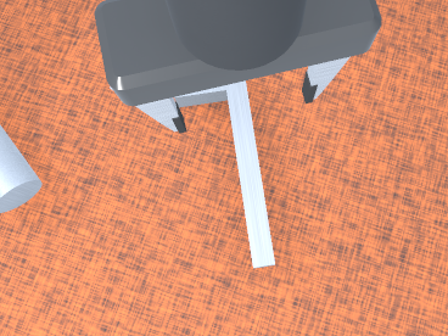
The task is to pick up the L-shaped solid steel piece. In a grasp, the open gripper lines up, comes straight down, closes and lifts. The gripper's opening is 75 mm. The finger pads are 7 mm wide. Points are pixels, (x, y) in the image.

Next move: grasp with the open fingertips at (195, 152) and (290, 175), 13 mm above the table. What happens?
It swings in the fingers, since they grip too far from its center of mass.
